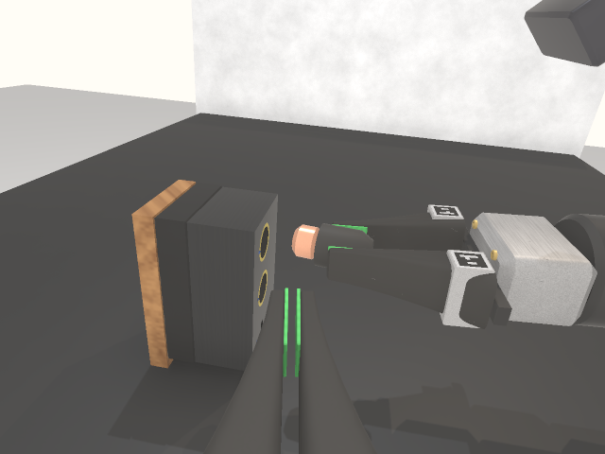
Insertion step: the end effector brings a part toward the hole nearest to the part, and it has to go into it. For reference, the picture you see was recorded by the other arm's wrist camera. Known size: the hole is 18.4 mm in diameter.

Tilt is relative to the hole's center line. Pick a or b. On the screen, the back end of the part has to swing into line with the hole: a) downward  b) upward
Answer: b
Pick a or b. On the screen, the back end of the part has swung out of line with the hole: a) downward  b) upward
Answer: a
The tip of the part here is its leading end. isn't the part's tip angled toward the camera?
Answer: no
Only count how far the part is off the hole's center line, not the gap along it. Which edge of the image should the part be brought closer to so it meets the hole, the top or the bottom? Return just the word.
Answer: bottom
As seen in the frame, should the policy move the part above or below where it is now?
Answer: Below
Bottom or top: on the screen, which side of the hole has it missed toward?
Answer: top
